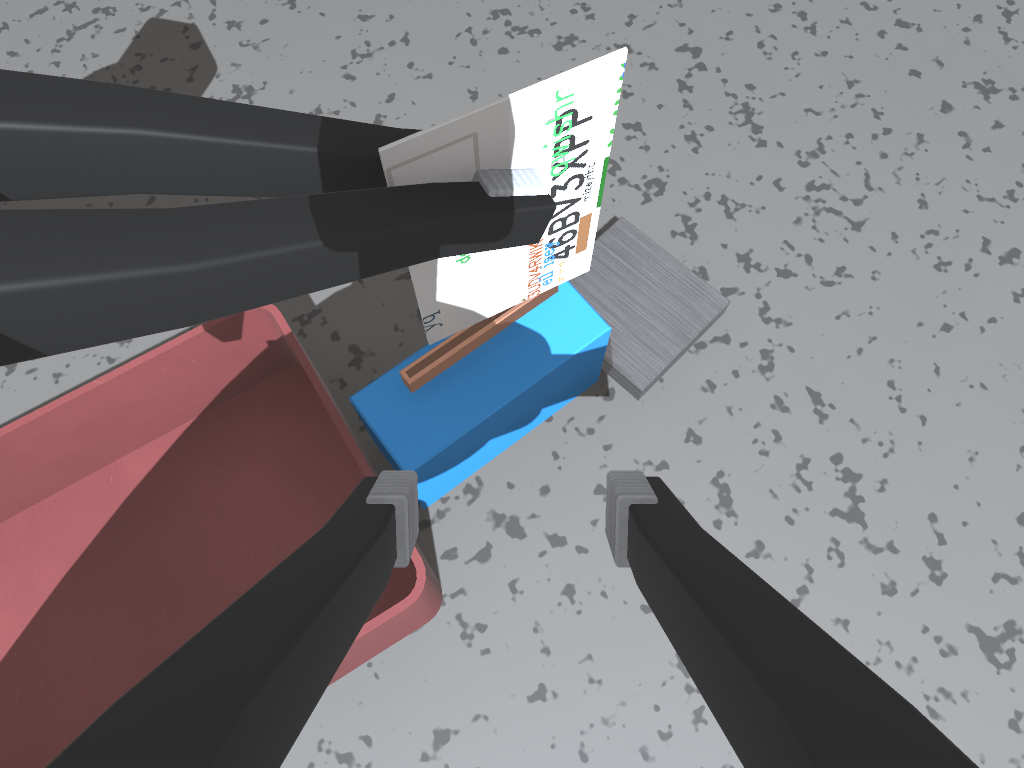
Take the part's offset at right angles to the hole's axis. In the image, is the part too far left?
No

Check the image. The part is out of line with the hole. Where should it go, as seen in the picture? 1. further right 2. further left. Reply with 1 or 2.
2

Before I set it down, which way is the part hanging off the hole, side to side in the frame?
Right

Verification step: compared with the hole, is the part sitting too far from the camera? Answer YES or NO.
YES

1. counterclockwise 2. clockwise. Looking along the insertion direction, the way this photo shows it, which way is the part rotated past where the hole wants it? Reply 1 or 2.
2

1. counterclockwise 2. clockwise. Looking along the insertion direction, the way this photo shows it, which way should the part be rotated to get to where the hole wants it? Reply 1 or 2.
1

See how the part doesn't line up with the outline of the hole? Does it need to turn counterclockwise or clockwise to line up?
counterclockwise
